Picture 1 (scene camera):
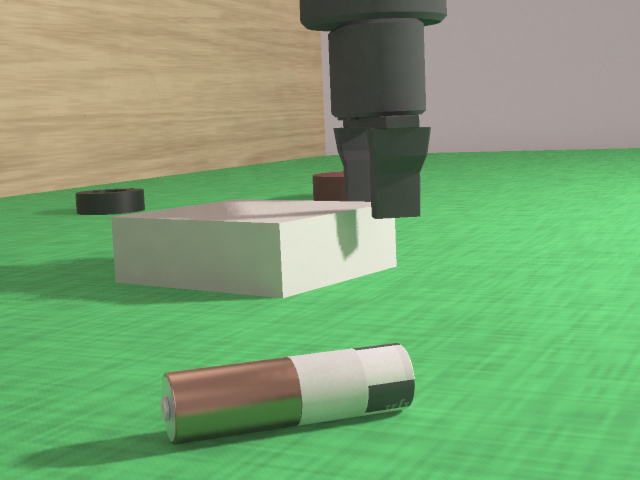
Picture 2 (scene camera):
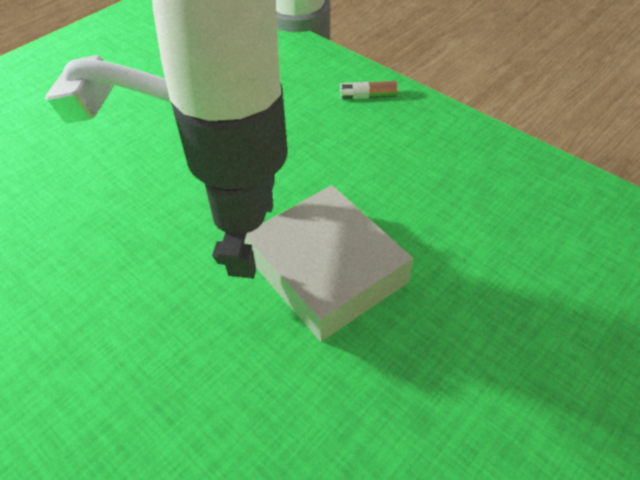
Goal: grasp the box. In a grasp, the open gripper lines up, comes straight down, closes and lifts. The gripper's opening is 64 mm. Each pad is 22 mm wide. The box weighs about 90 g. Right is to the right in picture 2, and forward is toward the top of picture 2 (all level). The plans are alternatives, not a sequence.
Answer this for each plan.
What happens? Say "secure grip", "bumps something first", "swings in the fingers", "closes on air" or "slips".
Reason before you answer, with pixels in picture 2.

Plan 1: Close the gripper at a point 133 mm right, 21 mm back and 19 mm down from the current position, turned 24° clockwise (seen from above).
Open fingertips: (388, 295) and (421, 245)
Their height above the table: 12 mm
Way in: a finger hits the box at (383, 277).
Answer: bumps something first

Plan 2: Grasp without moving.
Open fingertips: (243, 268) and (259, 212)
Their height above the table: 30 mm
Way in: clear.
The fingers overlap it by 4 mm from their tips.
They meet a corner or a slope.
That's too steep for friction to hold.
Answer: slips
